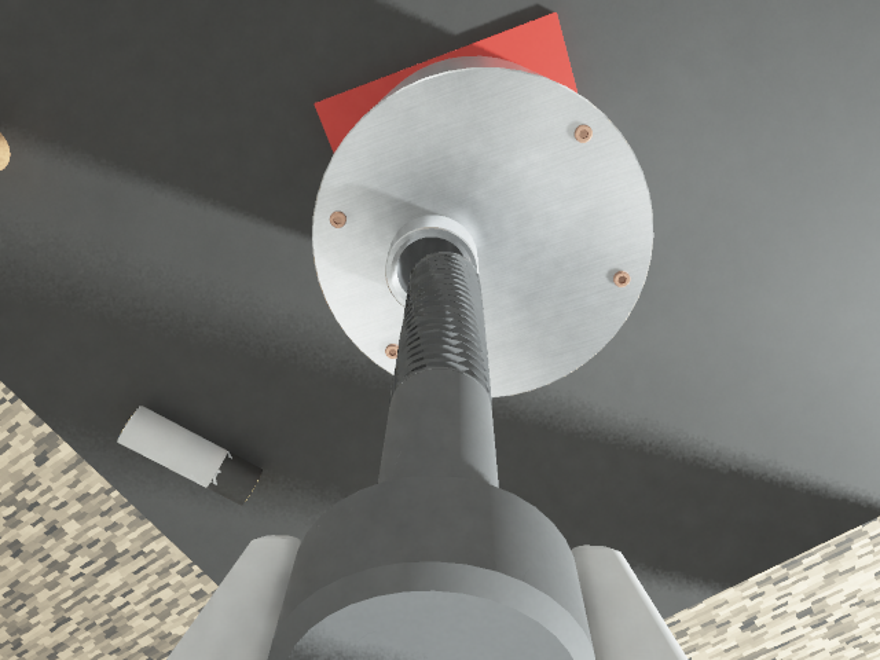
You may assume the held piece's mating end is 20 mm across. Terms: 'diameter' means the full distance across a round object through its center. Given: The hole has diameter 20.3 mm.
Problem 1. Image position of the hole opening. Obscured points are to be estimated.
(431, 273)

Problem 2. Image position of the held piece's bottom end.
(444, 284)

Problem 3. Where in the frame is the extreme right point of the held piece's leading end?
(477, 286)

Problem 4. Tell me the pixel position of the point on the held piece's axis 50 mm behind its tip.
(441, 376)

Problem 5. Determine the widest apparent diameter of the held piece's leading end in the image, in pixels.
67 px

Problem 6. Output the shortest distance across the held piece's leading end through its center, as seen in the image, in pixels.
61 px

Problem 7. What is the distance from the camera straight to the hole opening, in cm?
19.8 cm

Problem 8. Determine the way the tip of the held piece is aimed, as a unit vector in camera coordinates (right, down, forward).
[0.02, -0.44, 0.90]

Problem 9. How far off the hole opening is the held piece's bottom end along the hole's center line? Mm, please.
10 mm

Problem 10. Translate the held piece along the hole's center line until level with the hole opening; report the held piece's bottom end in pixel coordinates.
(445, 272)

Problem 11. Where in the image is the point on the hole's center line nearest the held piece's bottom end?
(430, 284)

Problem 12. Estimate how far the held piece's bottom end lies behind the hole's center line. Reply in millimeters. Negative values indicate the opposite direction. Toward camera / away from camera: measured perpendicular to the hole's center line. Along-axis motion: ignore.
0

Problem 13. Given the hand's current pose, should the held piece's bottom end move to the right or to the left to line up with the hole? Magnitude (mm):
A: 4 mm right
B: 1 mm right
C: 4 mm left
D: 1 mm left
C

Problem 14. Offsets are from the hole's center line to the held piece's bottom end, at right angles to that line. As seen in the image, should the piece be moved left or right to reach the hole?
Left

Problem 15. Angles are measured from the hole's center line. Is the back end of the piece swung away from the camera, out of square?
Yes

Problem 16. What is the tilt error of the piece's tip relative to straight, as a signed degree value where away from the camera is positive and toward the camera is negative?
-3°

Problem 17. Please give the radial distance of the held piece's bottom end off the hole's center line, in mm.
4 mm
